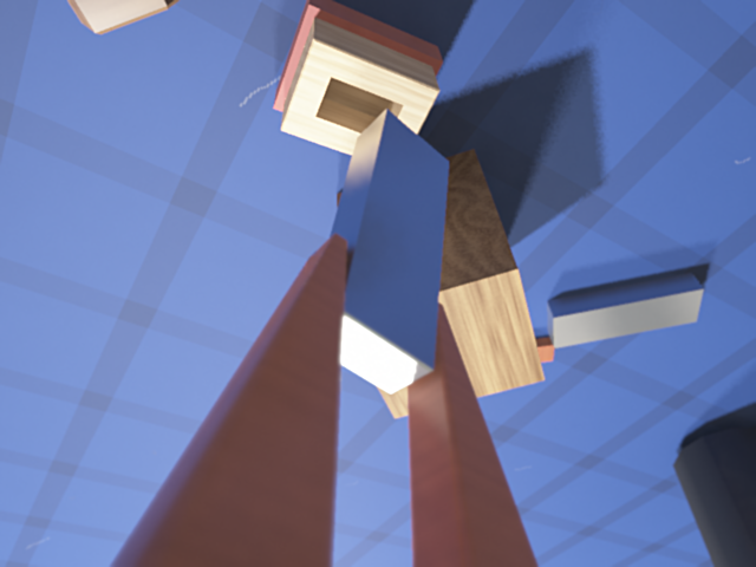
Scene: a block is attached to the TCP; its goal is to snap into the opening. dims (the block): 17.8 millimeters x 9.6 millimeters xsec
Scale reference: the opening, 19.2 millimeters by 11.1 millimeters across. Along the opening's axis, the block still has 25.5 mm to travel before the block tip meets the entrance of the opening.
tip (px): (403, 148)
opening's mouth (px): (359, 111)
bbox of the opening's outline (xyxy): [314, 76, 403, 142]
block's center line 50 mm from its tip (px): (372, 327)
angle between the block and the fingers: 8°
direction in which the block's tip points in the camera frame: [0.12, -0.71, 0.70]
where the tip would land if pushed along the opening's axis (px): (393, 96)
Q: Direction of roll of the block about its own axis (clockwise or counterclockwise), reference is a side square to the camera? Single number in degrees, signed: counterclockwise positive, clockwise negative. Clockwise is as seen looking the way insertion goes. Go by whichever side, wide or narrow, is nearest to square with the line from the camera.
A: -34
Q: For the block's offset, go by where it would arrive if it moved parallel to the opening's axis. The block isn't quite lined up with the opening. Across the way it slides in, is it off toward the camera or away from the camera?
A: toward
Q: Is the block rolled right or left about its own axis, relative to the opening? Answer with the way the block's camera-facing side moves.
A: right
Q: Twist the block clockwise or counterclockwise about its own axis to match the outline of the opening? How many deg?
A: counterclockwise, 17°
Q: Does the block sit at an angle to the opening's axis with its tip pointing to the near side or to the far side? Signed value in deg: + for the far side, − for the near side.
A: -2
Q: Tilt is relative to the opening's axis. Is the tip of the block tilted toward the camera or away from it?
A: toward
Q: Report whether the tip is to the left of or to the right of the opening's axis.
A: right
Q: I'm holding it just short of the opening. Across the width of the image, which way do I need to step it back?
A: To the left.
